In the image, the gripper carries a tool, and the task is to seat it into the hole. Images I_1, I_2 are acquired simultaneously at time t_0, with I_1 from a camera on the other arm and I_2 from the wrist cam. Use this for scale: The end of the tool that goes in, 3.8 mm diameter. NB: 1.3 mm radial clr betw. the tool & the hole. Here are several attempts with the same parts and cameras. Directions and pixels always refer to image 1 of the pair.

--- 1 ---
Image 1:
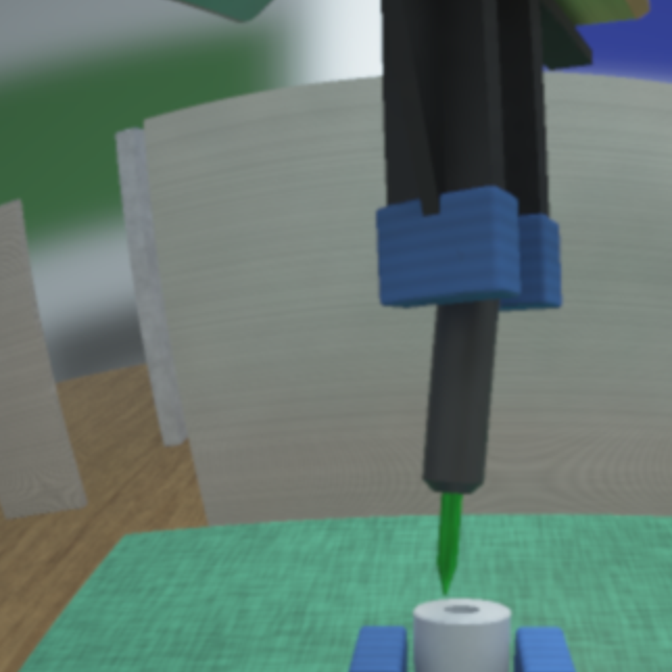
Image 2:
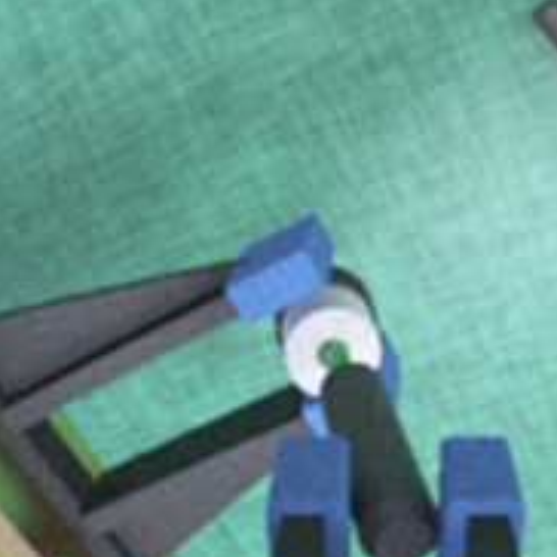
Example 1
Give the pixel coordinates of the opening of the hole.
(462, 609)

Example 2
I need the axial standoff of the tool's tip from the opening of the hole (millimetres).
2.0

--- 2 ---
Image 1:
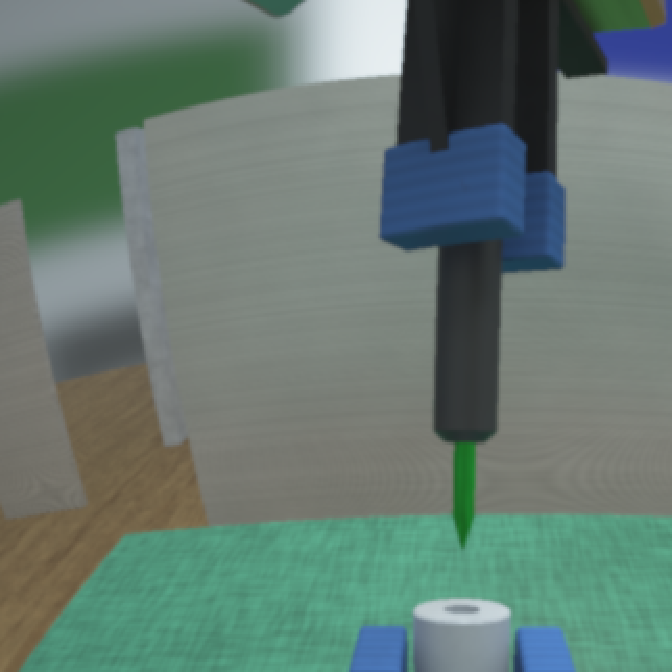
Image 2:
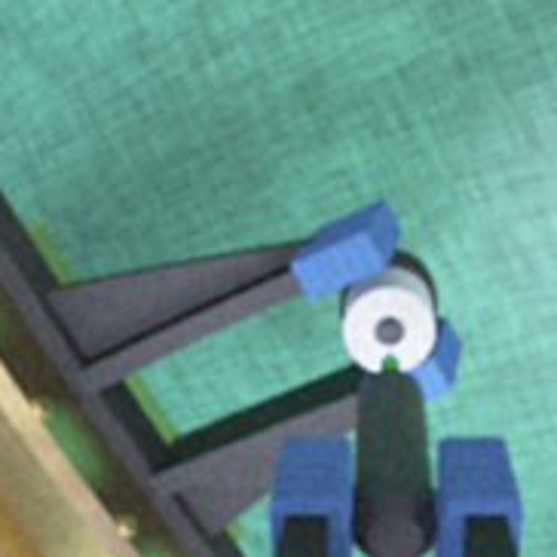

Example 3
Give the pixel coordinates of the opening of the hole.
(462, 609)

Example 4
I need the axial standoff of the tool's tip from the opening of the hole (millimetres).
10.6

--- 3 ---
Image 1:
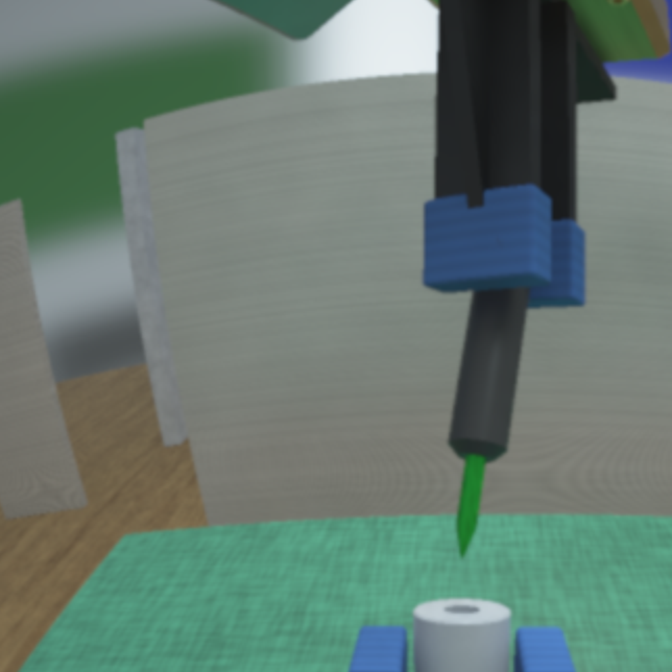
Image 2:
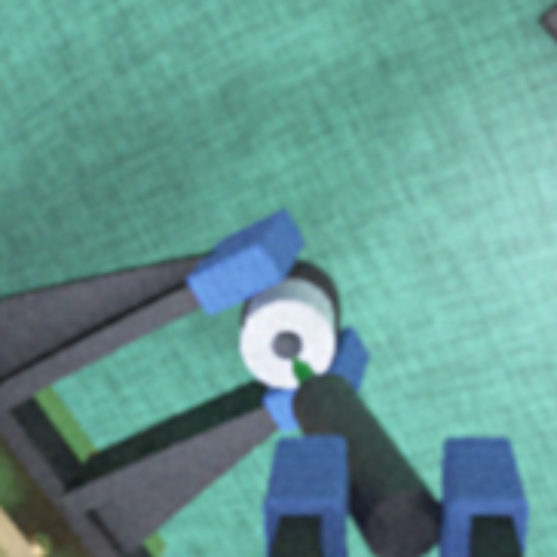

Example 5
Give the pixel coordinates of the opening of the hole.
(462, 609)

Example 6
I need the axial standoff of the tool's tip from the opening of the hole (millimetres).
8.7

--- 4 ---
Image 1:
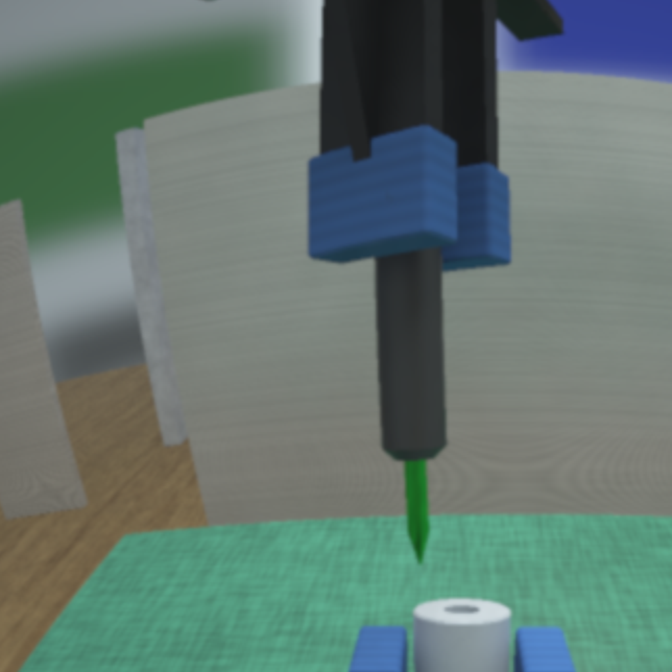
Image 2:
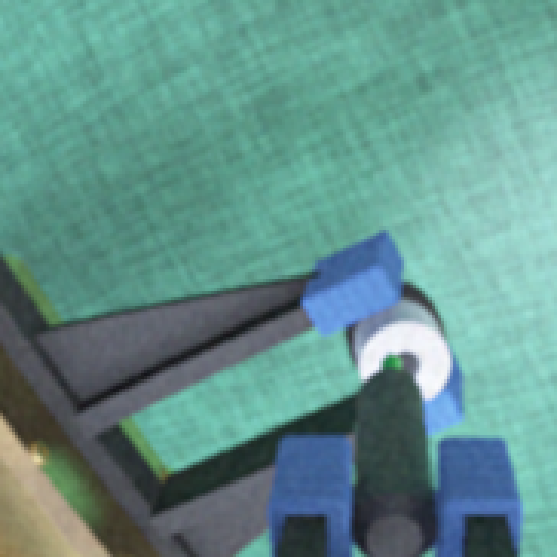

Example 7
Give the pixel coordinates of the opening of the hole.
(462, 609)

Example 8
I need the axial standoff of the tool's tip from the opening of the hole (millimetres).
8.0

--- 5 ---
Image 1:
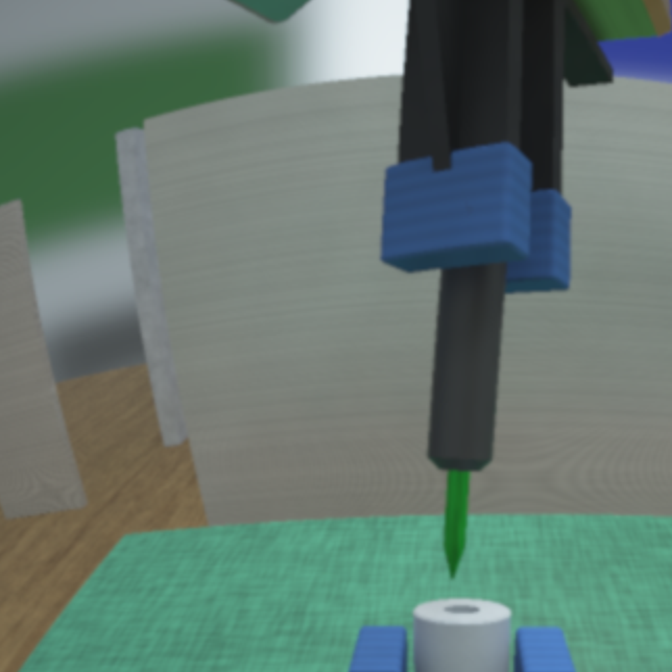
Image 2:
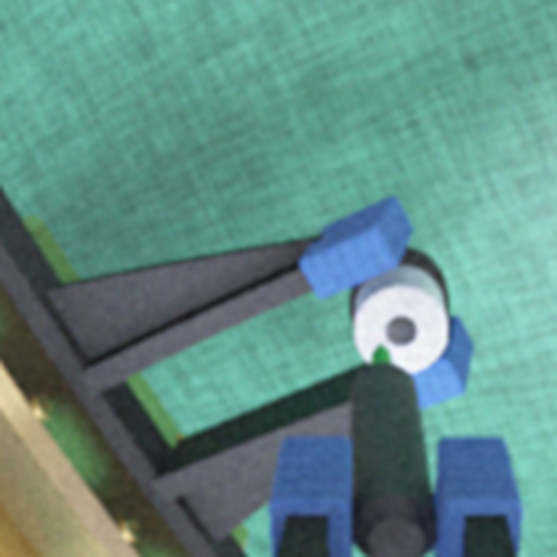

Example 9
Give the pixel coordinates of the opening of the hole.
(462, 609)

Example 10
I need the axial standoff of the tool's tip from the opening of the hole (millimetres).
6.0

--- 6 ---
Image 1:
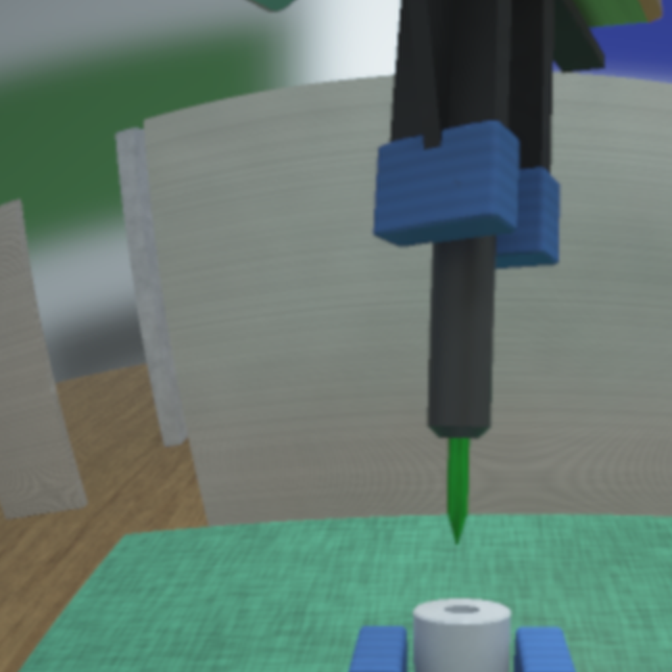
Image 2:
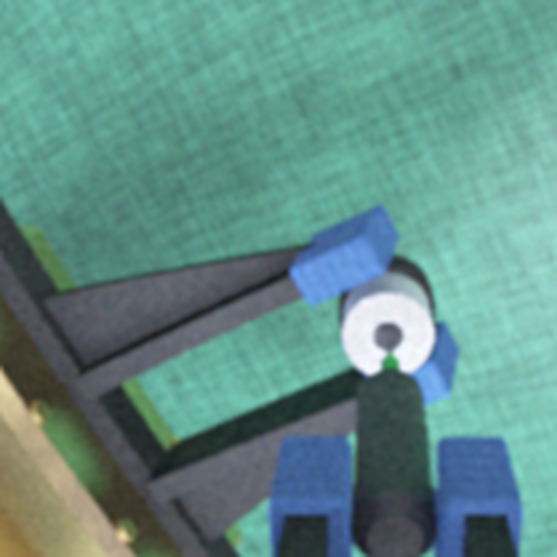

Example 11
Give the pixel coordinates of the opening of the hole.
(462, 609)

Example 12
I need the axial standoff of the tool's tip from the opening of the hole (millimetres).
11.4
